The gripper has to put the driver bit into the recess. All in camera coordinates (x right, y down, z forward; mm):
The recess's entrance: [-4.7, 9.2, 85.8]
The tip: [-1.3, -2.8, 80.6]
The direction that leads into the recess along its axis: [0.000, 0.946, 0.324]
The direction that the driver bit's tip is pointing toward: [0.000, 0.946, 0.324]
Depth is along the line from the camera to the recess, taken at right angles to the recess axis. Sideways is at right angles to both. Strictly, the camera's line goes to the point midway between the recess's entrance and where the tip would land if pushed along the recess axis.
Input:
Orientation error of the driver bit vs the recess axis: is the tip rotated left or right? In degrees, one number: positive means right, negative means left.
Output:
0
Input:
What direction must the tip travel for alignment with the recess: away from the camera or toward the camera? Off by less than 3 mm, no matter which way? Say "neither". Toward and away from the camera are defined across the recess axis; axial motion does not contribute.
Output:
neither
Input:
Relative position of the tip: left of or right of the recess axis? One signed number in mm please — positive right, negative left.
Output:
3
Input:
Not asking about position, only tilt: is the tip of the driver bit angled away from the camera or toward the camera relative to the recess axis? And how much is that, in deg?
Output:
0°
